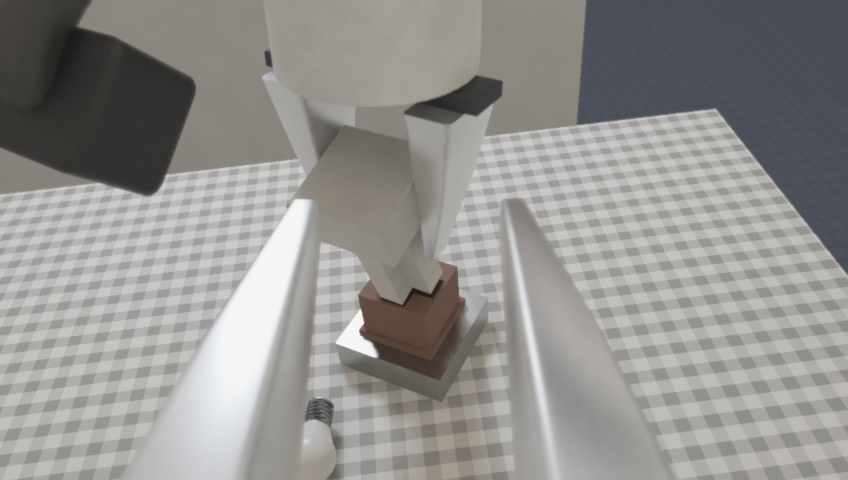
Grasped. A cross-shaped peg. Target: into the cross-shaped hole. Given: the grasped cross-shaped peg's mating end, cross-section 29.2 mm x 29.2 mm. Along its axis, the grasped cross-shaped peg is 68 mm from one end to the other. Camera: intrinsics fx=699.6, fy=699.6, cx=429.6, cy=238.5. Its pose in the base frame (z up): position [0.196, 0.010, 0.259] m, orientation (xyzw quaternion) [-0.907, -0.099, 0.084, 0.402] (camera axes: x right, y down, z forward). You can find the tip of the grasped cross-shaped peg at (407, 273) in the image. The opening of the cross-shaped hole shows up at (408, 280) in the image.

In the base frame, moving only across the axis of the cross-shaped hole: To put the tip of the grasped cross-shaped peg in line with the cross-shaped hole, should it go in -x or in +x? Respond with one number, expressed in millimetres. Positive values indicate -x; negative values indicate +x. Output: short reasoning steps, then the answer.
Move right ≈ -0.2 mm, along [0.93, 0.36, 0.00]
Move away from the camera ≈ 1.9 mm, along [-0.36, 0.93, 0.00]
x: -0.2 × 0.93 + 1.9 × -0.36 = -0.9 mm
=> 0.9
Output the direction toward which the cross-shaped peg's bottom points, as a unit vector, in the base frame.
[0.10, 0.26, -0.96]
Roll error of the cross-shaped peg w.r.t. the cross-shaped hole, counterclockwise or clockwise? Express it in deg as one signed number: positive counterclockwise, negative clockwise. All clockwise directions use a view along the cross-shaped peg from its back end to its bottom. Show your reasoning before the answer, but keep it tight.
Across its bottom, its midline runs from (392, 300) to (423, 248)
Matched to the cross-shaped hole, that would run from (394, 300) to (421, 247)
So it's rolled about 4° clockwise
=> -4
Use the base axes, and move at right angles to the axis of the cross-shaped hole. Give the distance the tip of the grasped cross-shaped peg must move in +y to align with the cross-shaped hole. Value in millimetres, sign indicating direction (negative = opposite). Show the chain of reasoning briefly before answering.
Move right ≈ -0.2 mm, along [0.93, 0.36, 0.00]
Move away from the camera ≈ 1.9 mm, along [-0.36, 0.93, 0.00]
y: -0.2 × 0.36 + 1.9 × 0.93 = 1.7 mm
=> 1.7
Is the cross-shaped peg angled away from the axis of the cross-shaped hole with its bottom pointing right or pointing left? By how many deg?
Right, 11°
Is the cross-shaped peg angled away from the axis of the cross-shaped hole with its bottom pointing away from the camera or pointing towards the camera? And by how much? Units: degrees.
Away, 12°
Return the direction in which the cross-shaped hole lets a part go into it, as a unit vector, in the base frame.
[0.00, 0.00, -1.00]
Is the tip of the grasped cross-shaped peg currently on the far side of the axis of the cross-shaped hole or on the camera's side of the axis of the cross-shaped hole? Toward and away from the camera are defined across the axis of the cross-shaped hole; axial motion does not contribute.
Camera's side
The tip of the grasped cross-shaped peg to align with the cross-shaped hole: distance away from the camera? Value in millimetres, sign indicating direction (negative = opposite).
1.9
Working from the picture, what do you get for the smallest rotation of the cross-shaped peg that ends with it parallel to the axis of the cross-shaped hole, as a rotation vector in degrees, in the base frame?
[-15, 6, 0]
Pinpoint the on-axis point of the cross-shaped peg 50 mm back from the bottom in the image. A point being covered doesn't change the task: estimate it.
(374, 204)
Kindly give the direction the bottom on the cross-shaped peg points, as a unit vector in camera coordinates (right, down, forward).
[0.23, 0.56, 0.80]
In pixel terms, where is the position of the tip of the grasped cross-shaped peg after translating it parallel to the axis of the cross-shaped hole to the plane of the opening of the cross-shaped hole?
(409, 283)
